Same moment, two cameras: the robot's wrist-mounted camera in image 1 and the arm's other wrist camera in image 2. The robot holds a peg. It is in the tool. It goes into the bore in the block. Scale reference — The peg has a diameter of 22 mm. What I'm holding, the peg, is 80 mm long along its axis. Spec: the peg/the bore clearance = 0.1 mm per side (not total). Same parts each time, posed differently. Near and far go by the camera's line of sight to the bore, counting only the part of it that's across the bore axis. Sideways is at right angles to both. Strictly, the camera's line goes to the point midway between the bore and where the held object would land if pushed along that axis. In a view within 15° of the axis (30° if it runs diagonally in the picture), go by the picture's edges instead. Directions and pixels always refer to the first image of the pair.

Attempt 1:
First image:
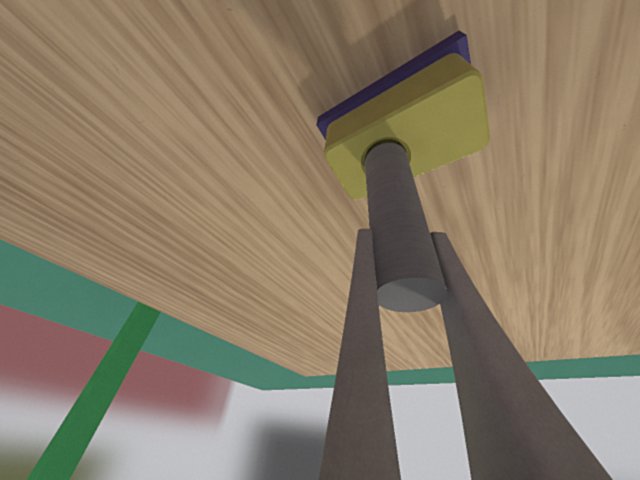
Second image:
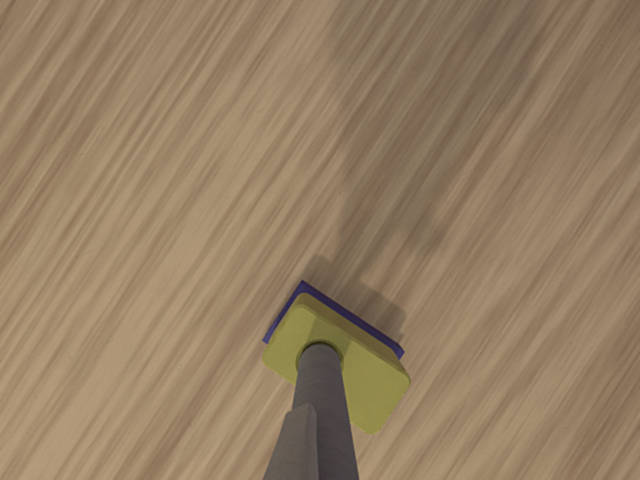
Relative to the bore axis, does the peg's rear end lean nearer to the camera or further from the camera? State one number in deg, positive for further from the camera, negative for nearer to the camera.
0

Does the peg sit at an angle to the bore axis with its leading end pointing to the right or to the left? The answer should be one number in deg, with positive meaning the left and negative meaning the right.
0

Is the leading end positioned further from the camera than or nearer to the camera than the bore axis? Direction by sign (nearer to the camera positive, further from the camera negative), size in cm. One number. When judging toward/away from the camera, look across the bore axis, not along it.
0.00
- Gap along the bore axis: 0.18 cm

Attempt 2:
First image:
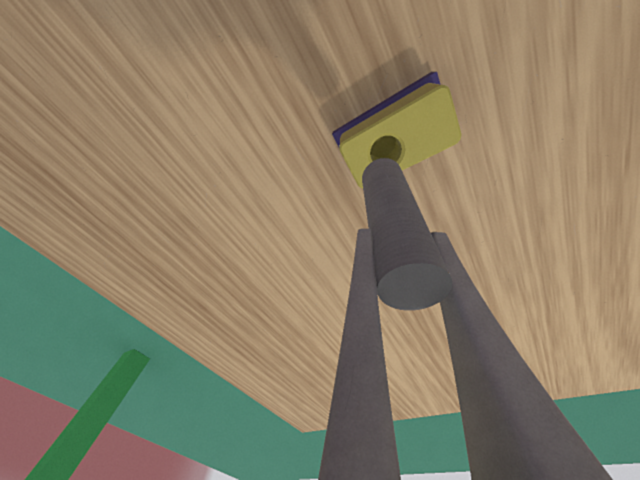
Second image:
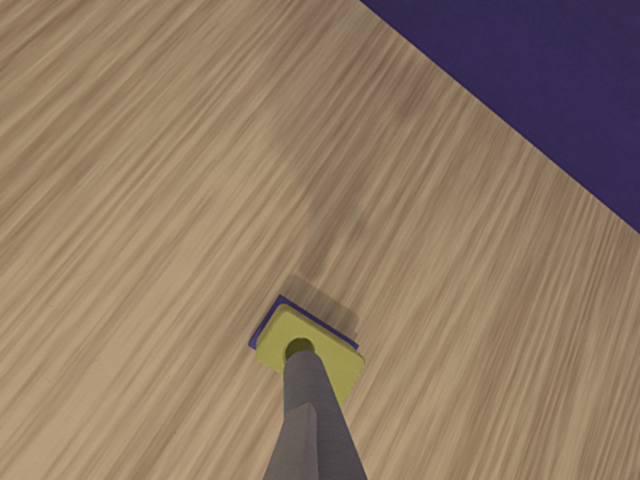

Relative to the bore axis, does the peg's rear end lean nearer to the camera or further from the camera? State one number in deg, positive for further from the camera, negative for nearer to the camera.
4

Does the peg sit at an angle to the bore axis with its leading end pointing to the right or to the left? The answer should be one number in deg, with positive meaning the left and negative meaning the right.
-2
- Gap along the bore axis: 4.77 cm

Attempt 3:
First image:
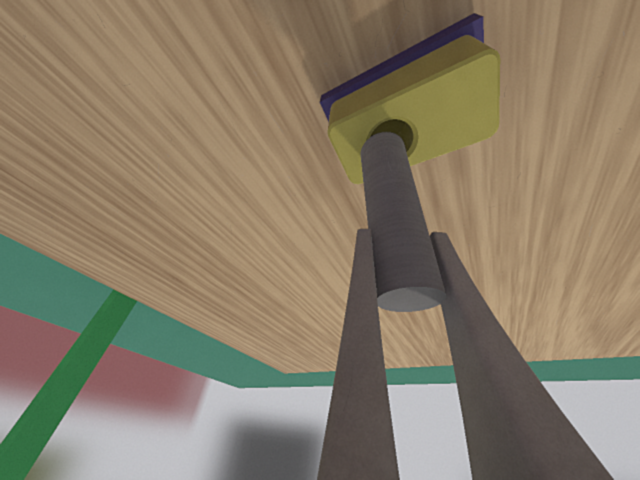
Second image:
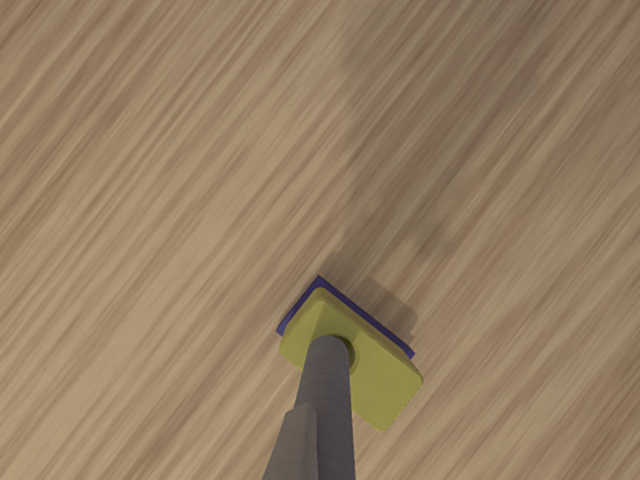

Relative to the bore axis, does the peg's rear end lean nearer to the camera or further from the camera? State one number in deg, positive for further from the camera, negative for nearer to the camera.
7

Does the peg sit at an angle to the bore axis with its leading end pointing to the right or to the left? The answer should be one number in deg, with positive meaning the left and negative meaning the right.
0

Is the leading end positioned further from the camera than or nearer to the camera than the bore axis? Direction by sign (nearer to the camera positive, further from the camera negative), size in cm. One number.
-0.11
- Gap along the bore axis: 0.42 cm

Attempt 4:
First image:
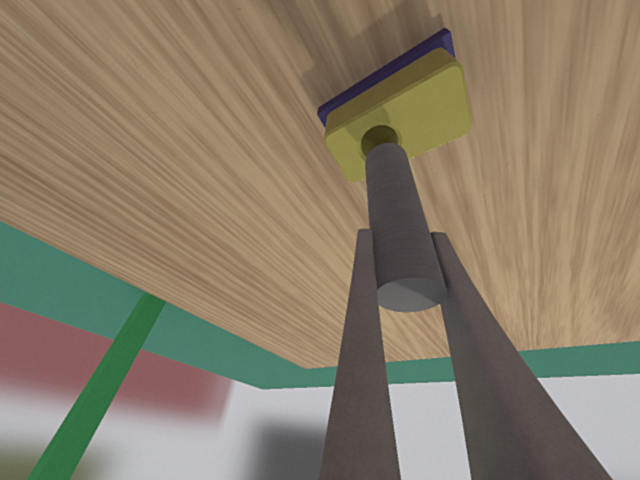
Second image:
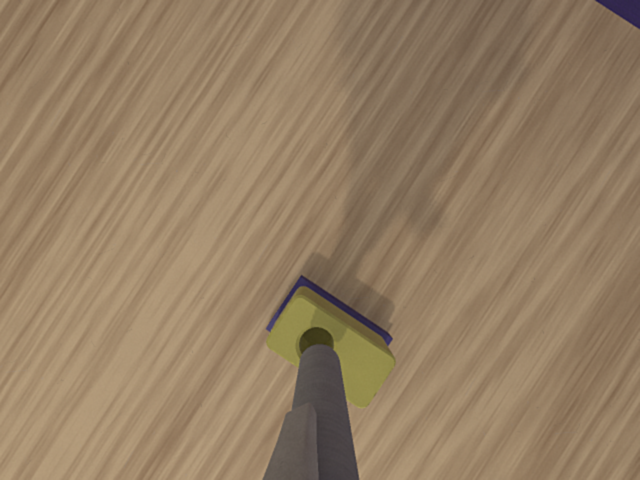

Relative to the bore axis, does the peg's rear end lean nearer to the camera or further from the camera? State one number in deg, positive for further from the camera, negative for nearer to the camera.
0

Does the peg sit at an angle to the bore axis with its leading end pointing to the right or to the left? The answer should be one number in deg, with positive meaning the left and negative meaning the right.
0

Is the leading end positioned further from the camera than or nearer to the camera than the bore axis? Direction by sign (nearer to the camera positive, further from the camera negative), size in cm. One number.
0.10
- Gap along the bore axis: 2.18 cm

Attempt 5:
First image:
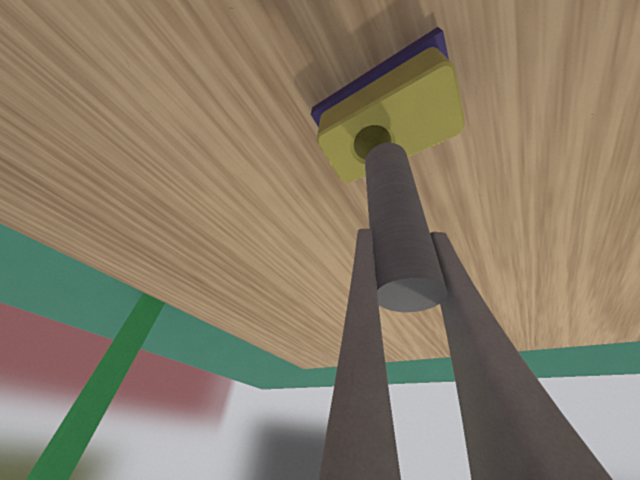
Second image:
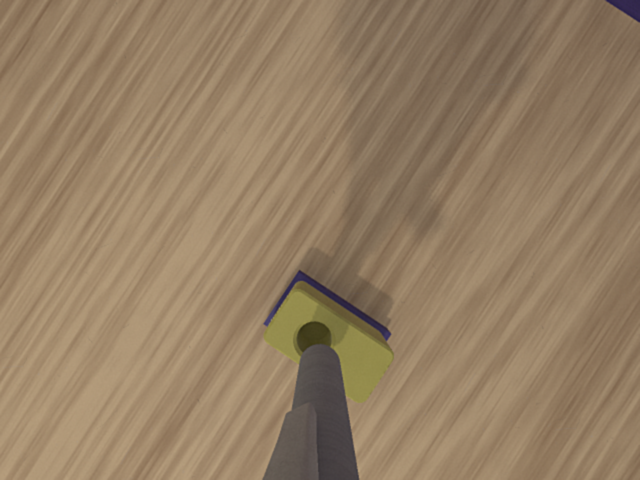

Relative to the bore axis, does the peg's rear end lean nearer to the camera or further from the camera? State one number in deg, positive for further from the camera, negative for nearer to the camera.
0

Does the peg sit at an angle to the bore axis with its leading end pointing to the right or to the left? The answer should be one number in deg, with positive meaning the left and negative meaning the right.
0
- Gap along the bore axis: 2.05 cm
